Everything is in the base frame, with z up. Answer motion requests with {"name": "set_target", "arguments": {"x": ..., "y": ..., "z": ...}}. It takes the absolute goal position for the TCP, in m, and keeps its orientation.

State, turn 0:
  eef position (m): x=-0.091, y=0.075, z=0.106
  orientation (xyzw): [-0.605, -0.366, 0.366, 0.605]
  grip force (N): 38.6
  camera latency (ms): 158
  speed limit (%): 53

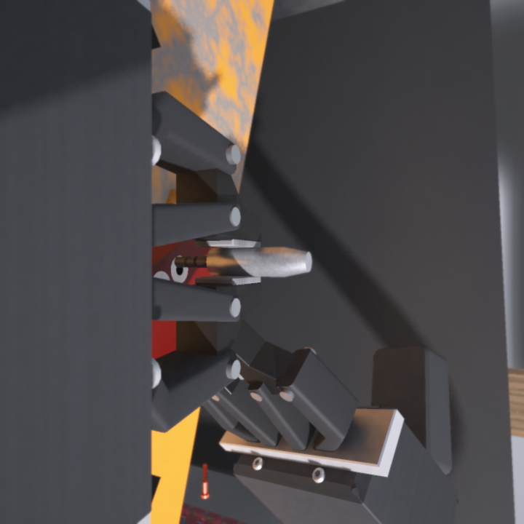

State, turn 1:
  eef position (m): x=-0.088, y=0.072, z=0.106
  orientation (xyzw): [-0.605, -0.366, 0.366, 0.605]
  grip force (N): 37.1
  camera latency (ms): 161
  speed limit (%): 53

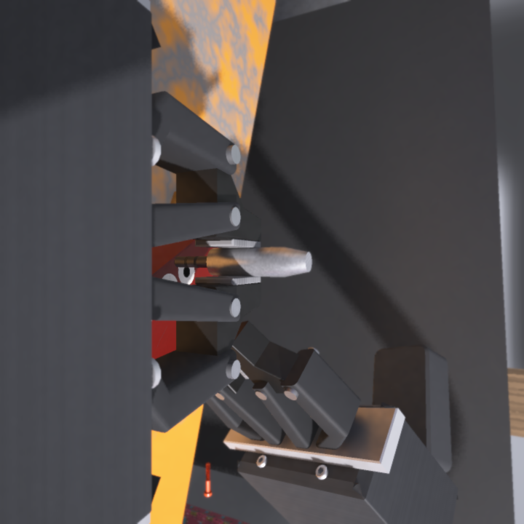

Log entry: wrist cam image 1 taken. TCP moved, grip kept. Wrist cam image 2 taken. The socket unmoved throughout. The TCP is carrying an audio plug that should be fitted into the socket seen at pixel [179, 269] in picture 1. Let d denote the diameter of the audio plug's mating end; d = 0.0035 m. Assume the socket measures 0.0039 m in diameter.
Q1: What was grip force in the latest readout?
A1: 37.1 N
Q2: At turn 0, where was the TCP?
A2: x=-0.091, y=0.075, z=0.106
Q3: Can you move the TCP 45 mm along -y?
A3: {"name": "set_target", "arguments": {"x": -0.088, "y": 0.027, "z": 0.106}}
